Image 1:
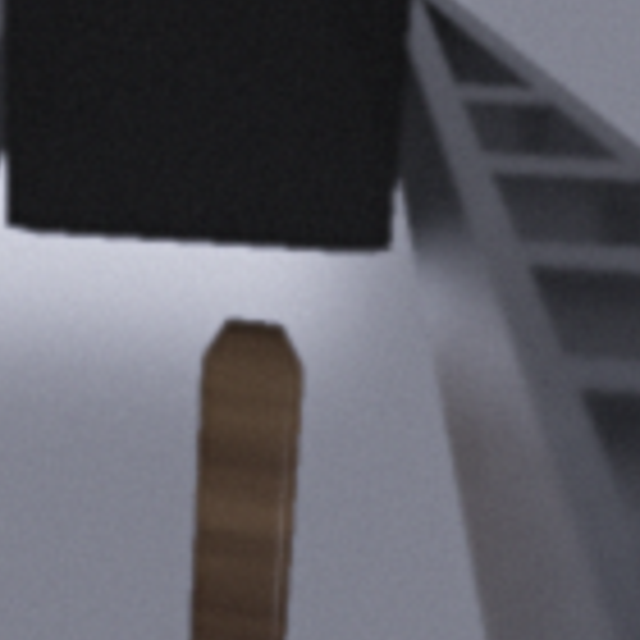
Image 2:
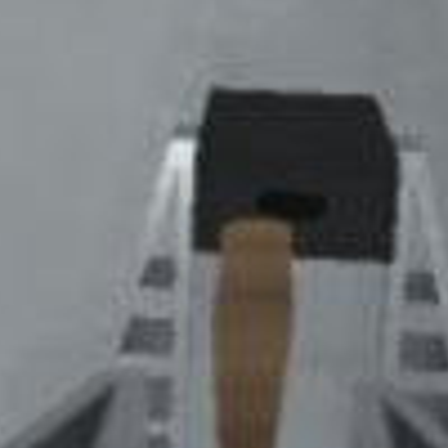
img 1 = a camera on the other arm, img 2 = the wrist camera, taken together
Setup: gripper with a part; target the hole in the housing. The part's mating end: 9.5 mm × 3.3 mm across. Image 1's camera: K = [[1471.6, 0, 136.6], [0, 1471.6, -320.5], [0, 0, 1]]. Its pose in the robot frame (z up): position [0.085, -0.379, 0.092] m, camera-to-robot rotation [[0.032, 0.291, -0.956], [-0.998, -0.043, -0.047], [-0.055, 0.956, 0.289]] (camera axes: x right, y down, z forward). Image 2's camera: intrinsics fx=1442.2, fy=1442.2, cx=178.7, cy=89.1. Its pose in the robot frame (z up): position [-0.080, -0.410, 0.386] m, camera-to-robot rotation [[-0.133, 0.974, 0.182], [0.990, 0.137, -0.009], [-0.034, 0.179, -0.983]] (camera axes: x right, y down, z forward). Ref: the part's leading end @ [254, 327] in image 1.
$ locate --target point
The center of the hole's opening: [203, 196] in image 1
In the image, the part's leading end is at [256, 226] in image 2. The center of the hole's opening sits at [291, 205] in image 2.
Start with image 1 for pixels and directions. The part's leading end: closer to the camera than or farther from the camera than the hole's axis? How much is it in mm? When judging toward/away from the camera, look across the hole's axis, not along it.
farther, 0.5 mm
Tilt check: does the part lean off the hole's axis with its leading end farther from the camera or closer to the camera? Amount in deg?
0 degrees
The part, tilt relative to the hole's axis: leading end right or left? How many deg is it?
0 degrees
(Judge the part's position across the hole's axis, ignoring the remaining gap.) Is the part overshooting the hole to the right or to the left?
right
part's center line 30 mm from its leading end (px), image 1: [240, 584]
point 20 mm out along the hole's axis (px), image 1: [195, 381]
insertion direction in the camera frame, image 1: [0.02, -0.96, -0.29]
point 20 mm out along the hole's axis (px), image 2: [293, 242]
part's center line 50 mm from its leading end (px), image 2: [251, 349]
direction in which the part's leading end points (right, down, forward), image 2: [0.07, -0.17, 0.98]
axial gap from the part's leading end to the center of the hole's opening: 13.9 mm
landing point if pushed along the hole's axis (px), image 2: [258, 201]
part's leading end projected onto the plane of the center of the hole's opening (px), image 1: [261, 197]
